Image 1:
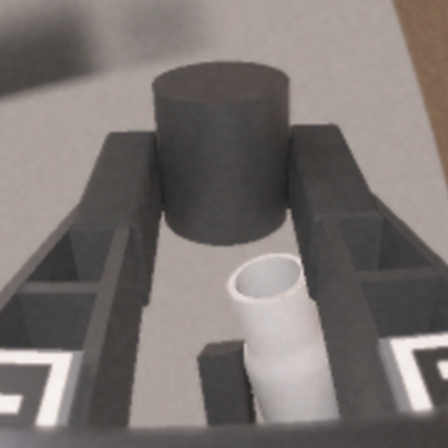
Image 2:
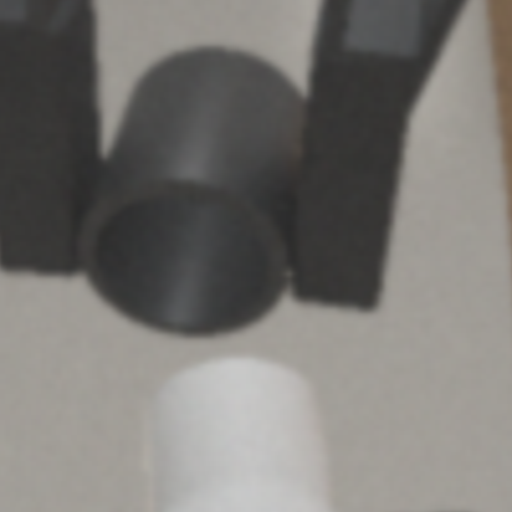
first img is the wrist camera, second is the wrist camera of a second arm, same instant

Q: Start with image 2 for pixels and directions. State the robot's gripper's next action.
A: Tilt the held workpiece's tail end 13° to the left, pivoting on its leading end. Shift the held workpiece 3.6 mm to the right and 4.1 mm further from the camera. Then push it straight on.
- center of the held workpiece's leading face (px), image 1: (225, 212)
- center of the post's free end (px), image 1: (267, 276)
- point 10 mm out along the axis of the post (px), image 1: (256, 235)
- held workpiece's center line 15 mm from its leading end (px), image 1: (222, 135)
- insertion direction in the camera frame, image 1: [0.25, 0.87, 0.43]
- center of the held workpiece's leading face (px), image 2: (181, 264)
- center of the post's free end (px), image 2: (232, 417)
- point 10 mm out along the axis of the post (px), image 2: (224, 344)
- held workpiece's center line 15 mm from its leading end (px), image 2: (205, 176)
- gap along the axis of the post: 18.3 mm
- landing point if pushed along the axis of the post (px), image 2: (191, 391)
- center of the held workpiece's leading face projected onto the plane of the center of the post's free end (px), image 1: (249, 292)

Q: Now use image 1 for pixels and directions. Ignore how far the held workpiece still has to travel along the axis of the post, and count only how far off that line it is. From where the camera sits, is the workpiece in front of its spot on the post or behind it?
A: in front

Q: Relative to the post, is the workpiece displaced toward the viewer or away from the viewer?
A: Toward the viewer
